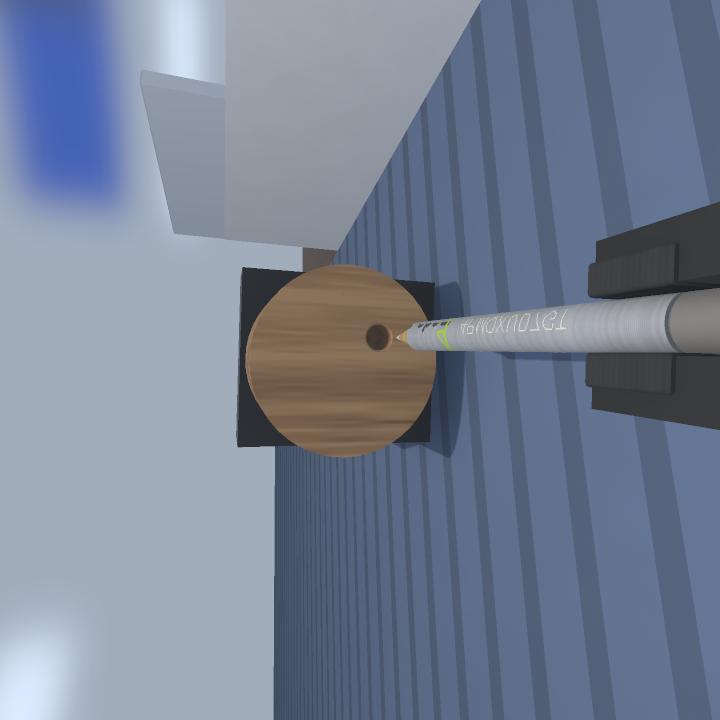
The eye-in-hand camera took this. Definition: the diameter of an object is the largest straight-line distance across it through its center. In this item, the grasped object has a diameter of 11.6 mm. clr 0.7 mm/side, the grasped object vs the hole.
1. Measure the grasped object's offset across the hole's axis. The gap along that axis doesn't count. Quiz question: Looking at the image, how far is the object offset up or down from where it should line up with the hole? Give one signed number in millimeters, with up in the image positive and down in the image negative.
-1 mm
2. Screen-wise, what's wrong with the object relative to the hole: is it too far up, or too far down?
It's too far down on the screen.
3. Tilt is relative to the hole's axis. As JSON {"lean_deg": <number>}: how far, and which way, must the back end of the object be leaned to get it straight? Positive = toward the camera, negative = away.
{"lean_deg": 3.6}
